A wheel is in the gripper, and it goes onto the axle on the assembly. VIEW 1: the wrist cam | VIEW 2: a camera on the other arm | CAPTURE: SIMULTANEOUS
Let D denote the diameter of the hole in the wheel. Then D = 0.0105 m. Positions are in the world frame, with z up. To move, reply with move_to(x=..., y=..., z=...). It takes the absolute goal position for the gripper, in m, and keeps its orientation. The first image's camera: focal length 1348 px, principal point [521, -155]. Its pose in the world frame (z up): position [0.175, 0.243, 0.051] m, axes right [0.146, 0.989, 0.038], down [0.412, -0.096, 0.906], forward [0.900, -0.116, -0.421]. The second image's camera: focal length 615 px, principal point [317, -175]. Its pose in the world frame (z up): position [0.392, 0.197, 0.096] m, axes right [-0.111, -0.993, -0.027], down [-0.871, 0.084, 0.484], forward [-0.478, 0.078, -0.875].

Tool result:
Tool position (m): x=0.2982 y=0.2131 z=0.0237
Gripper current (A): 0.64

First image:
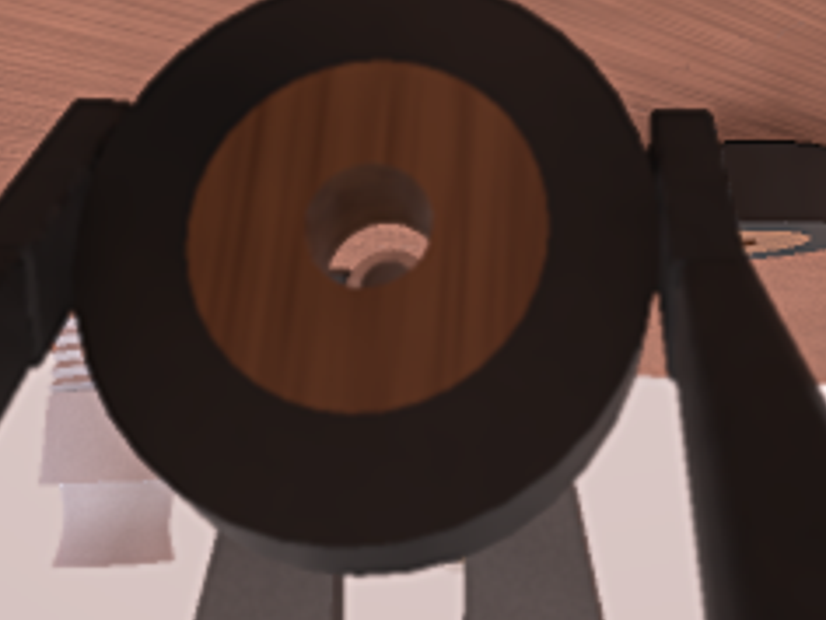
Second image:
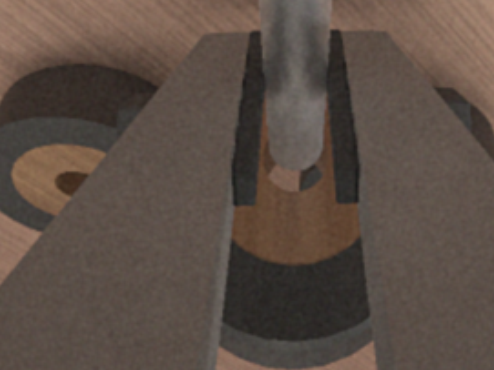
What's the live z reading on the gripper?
0.0237 m
